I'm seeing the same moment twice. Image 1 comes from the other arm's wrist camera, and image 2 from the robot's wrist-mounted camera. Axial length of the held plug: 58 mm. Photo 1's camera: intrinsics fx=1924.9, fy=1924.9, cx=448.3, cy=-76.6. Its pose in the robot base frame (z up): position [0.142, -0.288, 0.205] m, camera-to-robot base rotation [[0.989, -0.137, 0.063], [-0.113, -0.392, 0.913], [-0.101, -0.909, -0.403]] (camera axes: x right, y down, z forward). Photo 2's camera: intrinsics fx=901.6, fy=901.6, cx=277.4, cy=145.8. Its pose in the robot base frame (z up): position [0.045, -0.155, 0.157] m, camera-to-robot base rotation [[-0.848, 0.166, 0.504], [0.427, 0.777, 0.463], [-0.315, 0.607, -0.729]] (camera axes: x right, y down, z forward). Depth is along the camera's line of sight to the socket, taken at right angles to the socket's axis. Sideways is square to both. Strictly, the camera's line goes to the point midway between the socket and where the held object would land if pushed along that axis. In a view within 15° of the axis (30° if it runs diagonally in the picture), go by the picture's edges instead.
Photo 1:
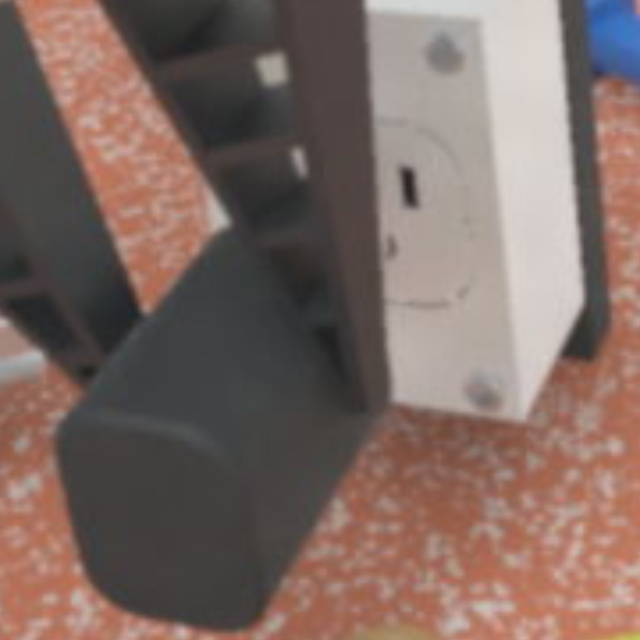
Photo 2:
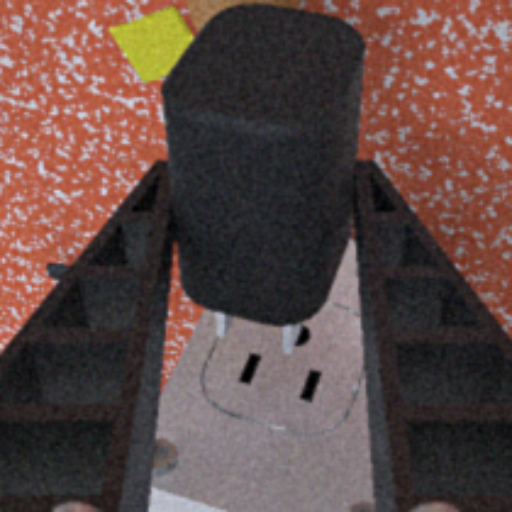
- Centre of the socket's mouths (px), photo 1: [374, 211]
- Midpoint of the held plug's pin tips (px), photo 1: [346, 256]
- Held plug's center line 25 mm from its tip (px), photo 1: [272, 361]
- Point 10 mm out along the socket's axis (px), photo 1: [348, 248]
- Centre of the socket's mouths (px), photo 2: [288, 356]
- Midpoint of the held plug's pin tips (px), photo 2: [268, 312]
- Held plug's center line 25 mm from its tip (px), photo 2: [267, 217]
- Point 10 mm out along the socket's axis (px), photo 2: [288, 325]
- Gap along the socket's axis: 17 mm
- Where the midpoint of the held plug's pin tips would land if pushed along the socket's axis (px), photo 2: [268, 366]
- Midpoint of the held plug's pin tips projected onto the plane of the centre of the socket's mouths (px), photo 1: [389, 194]

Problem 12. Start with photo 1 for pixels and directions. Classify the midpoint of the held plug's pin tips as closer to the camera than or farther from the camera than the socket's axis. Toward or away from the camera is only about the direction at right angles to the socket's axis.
Closer

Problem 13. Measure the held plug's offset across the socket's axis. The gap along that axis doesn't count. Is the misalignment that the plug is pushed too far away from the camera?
No

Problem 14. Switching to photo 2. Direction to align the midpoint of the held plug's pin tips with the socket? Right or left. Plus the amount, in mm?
4 mm right

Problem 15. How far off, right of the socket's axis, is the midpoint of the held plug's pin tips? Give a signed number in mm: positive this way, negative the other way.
-4

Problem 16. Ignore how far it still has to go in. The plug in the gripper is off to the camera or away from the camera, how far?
To the camera, 2 mm.

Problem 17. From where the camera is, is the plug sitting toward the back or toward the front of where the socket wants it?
front
